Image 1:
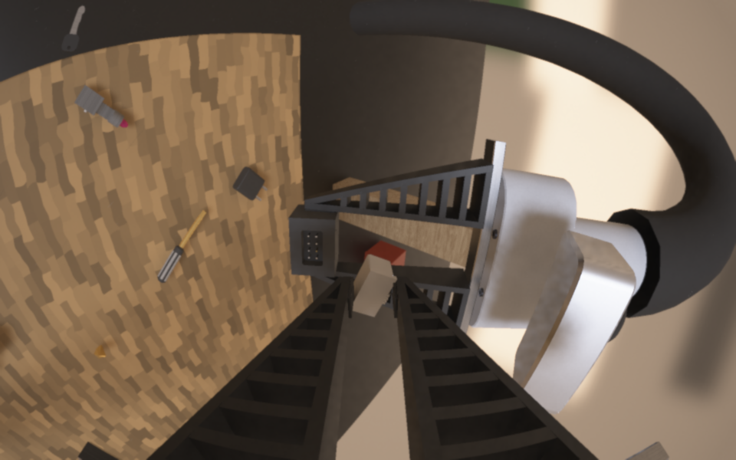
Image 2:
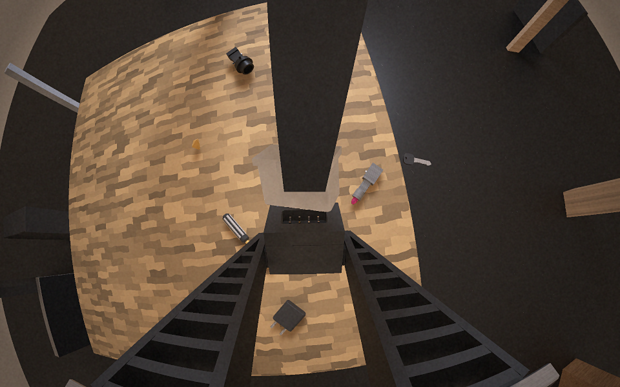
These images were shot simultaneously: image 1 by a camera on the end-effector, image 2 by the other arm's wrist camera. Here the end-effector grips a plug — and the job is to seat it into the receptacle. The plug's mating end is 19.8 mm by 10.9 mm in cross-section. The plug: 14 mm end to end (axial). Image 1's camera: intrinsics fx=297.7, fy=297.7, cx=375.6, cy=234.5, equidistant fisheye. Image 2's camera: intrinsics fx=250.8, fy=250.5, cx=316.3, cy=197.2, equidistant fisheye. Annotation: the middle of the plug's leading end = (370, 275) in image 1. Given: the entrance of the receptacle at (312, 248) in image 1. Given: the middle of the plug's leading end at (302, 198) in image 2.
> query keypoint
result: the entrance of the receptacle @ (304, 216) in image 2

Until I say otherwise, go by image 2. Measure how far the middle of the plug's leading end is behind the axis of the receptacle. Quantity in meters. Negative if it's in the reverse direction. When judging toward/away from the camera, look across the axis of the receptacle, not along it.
-0.0300
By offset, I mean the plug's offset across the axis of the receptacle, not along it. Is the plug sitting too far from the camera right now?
No
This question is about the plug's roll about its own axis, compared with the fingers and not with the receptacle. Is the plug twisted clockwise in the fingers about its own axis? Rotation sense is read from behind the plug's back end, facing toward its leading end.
Yes
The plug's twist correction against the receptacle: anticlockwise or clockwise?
The twist correction is anticlockwise.
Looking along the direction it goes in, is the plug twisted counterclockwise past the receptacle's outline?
No.
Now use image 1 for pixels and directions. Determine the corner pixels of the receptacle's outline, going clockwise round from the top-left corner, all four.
(300, 230), (322, 231), (322, 266), (302, 265)
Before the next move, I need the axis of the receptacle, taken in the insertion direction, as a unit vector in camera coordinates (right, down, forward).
[-0.03, -0.38, 0.92]
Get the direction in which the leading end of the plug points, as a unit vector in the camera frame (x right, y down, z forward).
[-0.08, -0.45, 0.89]
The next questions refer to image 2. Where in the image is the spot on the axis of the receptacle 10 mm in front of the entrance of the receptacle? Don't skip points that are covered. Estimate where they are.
(303, 196)
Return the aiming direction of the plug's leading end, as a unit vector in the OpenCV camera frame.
[0.07, 0.86, 0.51]
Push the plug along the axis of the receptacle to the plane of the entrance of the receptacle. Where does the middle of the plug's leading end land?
(304, 262)
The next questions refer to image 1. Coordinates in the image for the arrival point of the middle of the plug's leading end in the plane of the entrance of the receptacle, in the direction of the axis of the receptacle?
(369, 251)
